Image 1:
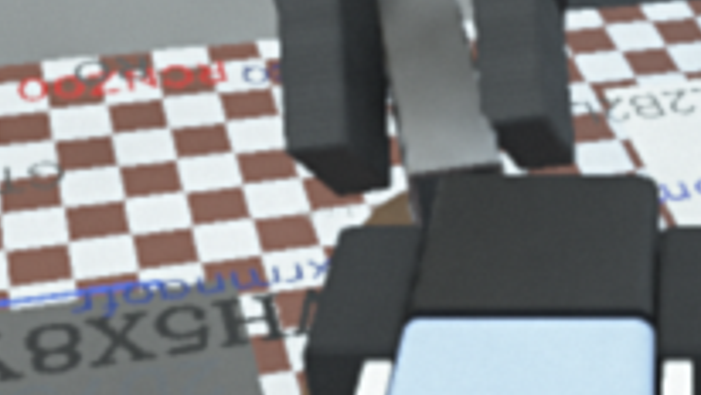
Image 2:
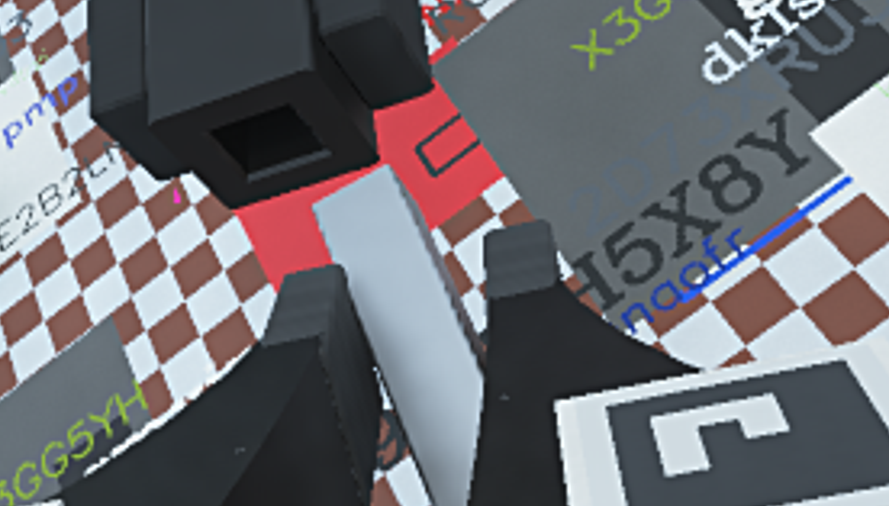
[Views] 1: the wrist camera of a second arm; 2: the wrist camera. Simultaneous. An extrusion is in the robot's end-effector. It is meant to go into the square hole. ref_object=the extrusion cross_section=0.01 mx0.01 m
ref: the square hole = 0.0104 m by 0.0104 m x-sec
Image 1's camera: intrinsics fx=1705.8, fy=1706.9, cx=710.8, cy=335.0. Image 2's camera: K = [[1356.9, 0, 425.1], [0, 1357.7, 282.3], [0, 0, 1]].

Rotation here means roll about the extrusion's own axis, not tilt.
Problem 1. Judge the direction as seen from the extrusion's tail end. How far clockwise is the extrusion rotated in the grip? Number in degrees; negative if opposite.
-9
